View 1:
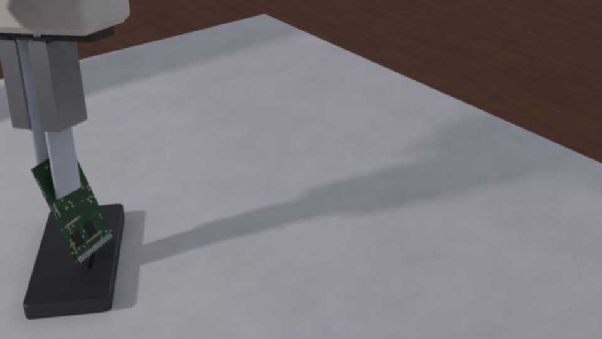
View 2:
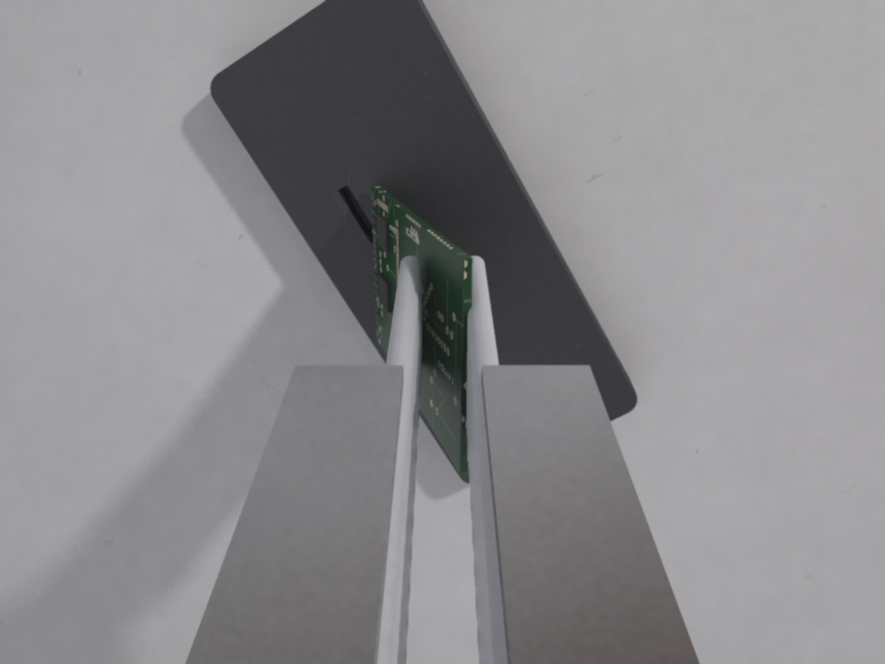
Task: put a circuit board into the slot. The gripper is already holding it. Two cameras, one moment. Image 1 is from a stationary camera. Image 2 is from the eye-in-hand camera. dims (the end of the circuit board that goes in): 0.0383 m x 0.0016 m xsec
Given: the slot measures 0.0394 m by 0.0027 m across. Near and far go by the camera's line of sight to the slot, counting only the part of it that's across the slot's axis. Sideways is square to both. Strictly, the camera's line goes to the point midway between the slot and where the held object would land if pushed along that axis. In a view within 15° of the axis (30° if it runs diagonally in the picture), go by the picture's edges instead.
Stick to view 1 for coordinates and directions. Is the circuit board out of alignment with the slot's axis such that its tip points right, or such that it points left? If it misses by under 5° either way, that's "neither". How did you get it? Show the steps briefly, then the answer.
Tip at (96, 250)
30 mm back along its center line: (76, 210)
If it were straight, that would be at (89, 210)
The difference has a component of 12.1 px left
At about 1.57 px/mm, that's 12.1 / 1.57 = 7.7 mm
Its back end leans asin(7.7 / 30) = 15° that way, so its tip points right
Answer: right
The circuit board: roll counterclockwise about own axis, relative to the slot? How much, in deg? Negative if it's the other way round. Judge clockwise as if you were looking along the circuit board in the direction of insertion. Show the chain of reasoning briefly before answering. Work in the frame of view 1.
Across its tip, its midline runs from (78, 264) to (112, 236)
Matched to the slot, that would run from (91, 260) to (100, 240)
So it's rolled about 31° clockwise
Answer: -31
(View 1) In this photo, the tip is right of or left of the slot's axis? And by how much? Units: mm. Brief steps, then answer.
Tip at (96, 250), slot at (92, 252)
Gap along the axis ≈ 1.8 mm
Pushed straight in, it lands at (96, 252)
Its miss has a component of 3.6 px right
Scale that way ≈ 1.55 px/mm
Offset = 3.6 / 1.55 = 2.3 mm
Answer: right, 2.3 mm
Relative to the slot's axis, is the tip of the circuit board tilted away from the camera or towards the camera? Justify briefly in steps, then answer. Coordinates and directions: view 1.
If it were straight, the circuit board would be seen about 60° from end-on
It's seen about 75° from end-on
Its back end leans 75 - 60 = 15° away from the camera, so its tip points towards the camera
Answer: towards
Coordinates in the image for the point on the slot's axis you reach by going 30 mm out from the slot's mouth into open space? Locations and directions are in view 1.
(85, 213)
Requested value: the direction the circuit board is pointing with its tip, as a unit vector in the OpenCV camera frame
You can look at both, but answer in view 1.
[0.36, 0.89, 0.27]
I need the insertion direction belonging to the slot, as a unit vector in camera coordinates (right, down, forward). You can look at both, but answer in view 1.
[0.06, 0.89, 0.45]
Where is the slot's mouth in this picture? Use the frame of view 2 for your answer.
(385, 256)
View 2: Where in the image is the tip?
(376, 263)
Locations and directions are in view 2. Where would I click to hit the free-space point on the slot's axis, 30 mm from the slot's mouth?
(366, 292)
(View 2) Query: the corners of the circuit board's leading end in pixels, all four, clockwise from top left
(371, 185), (377, 185), (381, 335), (375, 336)
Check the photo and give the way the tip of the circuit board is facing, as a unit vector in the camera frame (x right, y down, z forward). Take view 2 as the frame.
[-0.29, -0.34, 0.89]
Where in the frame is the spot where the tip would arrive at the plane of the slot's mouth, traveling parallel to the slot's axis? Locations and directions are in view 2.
(377, 261)
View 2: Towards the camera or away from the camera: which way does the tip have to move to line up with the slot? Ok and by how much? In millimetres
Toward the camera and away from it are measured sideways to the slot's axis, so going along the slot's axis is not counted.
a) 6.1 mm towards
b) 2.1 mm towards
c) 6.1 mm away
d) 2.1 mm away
b
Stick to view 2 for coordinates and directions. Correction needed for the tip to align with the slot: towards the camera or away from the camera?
towards
